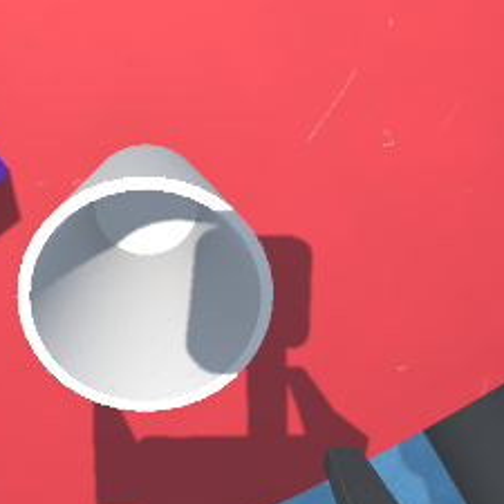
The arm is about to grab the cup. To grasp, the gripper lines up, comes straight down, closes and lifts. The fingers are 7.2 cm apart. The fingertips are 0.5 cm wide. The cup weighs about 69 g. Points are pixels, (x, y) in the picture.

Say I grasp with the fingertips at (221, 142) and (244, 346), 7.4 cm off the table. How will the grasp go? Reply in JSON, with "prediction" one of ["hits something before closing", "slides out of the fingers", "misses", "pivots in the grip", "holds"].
{"prediction": "slides out of the fingers"}
